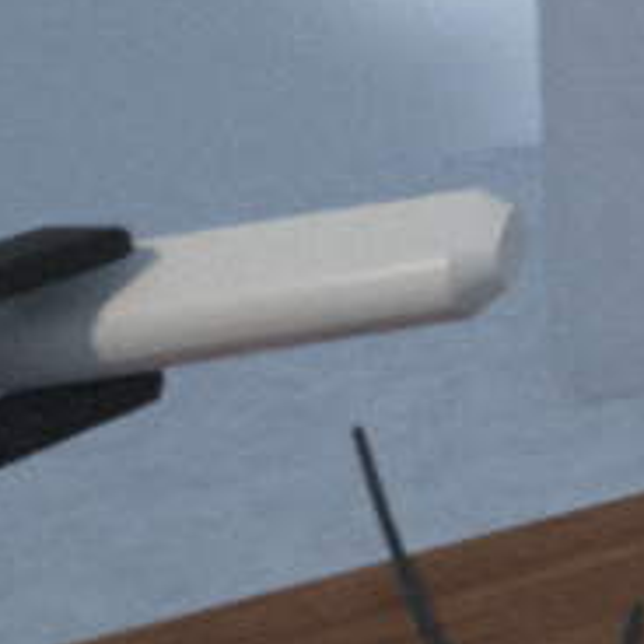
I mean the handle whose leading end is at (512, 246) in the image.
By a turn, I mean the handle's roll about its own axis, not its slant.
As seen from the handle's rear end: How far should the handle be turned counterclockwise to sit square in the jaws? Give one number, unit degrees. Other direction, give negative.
26
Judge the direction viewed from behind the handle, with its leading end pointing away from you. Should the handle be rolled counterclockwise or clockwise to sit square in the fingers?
Counterclockwise
